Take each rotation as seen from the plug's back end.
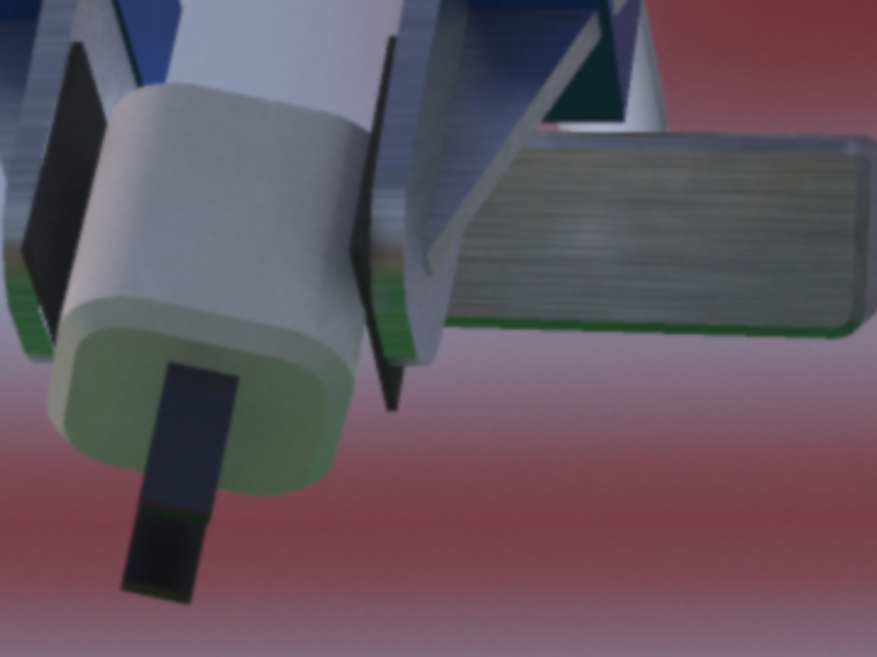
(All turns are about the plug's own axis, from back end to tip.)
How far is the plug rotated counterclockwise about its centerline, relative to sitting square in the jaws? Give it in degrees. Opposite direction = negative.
18.5
